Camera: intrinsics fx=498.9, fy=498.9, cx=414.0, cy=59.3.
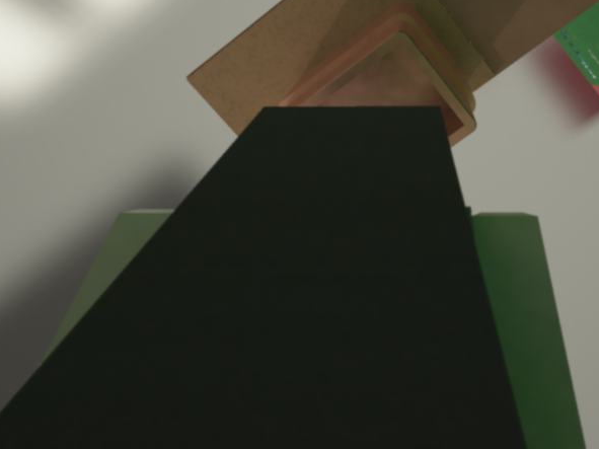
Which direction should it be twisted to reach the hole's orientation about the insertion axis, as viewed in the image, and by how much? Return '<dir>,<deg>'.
counterclockwise,37.8
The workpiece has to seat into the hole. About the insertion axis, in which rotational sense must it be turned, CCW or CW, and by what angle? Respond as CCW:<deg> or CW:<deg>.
CCW:37.8
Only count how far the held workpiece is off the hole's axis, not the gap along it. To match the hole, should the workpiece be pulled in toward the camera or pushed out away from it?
Pushed out
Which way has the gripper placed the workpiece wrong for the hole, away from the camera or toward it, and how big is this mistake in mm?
Toward the camera, 2.0 mm.
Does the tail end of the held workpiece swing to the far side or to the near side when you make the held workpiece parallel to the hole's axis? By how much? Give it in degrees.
far side, 1.0°
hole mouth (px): (372, 129)
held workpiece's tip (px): (353, 160)
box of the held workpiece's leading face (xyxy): [264, 106, 440, 212]
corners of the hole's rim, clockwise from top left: (279, 134), (400, 43), (464, 125), (346, 209)
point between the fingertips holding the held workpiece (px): (337, 243)
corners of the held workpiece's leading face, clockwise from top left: (264, 106), (440, 106), (438, 211), (270, 212)
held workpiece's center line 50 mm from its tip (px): (315, 334)
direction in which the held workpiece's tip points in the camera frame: [-0.03, -0.22, 0.98]
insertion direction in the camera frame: [-0.01, -0.23, 0.97]
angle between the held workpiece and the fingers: 27.5°
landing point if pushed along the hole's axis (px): (363, 120)
